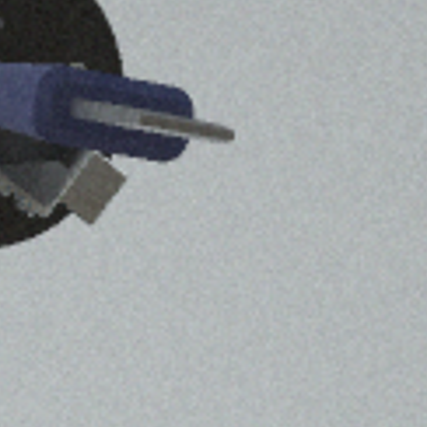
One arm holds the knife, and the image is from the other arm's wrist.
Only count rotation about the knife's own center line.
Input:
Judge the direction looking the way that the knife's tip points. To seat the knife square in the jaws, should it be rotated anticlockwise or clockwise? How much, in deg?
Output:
anticlockwise, 27.8 deg

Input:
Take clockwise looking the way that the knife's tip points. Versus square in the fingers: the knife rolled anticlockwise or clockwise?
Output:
clockwise
